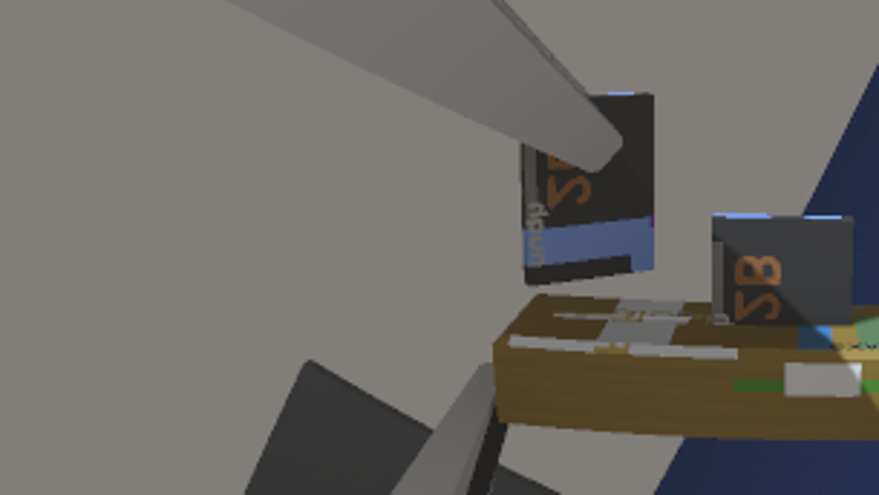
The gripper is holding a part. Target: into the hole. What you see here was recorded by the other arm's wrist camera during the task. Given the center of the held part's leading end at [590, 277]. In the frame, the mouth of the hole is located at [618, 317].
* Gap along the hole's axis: 0.0073 m
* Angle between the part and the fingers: 55 deg
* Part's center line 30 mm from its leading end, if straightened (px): [588, 107]
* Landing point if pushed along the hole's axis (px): [592, 316]
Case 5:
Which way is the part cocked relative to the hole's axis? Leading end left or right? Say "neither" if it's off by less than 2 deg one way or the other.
neither
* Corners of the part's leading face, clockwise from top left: [524, 283], [649, 267], [654, 270], [528, 287]
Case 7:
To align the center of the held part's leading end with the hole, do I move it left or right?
Right
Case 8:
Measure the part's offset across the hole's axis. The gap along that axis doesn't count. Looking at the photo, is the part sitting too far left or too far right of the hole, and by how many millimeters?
Too far left, 4.7 mm
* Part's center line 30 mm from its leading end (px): [588, 107]
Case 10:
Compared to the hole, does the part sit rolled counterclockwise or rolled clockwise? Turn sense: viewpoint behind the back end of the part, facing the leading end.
Counterclockwise
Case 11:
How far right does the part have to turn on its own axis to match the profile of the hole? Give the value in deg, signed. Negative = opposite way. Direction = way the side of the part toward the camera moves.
-36
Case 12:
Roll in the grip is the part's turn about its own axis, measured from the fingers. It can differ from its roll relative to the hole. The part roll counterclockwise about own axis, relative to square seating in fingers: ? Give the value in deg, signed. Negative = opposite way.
3
